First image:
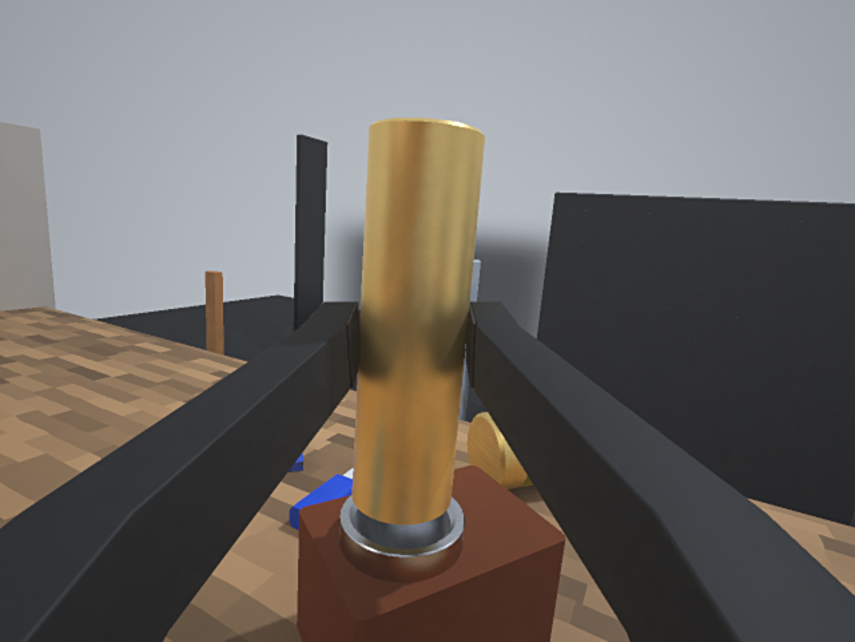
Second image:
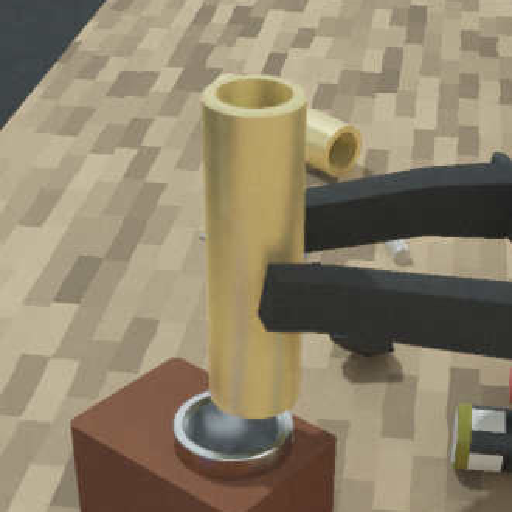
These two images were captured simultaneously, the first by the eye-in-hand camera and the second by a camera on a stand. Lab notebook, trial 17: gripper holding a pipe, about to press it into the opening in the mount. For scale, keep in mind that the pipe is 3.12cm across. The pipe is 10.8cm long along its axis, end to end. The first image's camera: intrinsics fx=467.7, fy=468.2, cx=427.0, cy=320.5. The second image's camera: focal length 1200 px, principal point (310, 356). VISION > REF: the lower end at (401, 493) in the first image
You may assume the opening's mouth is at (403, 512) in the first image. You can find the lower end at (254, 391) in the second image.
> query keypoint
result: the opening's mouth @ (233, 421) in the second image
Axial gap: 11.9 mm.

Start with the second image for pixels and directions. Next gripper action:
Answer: Move the pipe 7.6 mm left and 1.7 mm towards the camera. Then push it straight in.
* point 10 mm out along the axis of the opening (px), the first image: (405, 485)
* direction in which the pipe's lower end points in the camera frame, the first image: [-0.07, 0.98, 0.20]
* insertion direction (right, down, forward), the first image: [-0.07, 0.98, 0.20]
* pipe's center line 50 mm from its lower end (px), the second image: (254, 265)
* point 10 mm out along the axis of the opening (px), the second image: (232, 398)
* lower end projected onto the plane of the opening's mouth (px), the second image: (255, 418)
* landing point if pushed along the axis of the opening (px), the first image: (399, 527)
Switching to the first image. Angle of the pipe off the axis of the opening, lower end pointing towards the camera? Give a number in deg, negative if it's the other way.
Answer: 0.0
